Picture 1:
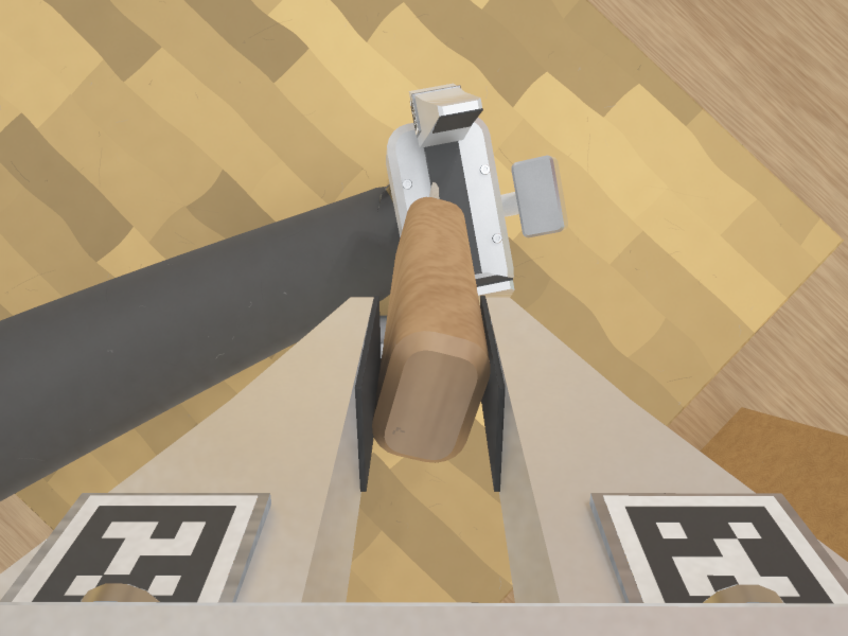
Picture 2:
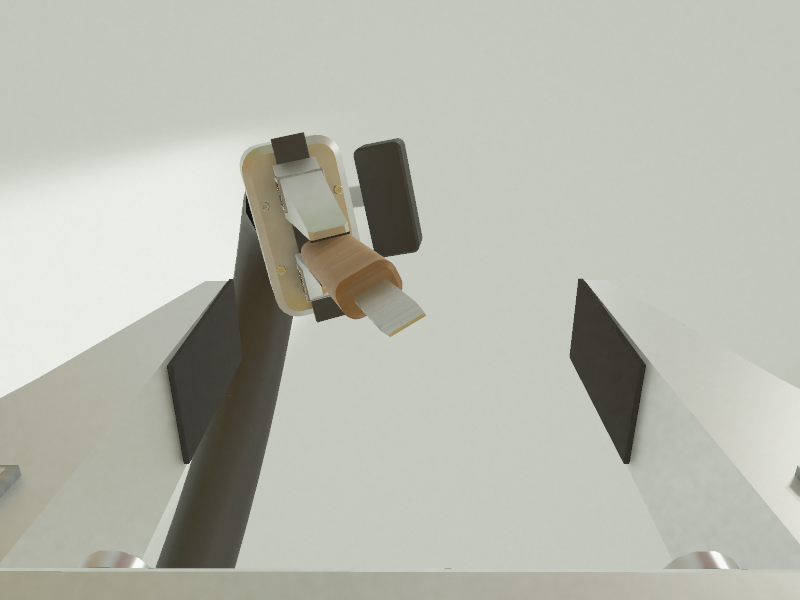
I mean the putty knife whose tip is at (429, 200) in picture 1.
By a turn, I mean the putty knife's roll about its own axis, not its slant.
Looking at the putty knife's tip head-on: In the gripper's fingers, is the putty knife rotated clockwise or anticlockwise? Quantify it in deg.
Anticlockwise, 15 degrees
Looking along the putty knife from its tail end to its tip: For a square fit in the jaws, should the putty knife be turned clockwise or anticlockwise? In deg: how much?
Anticlockwise, 15 degrees
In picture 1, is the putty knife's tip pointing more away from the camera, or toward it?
Away
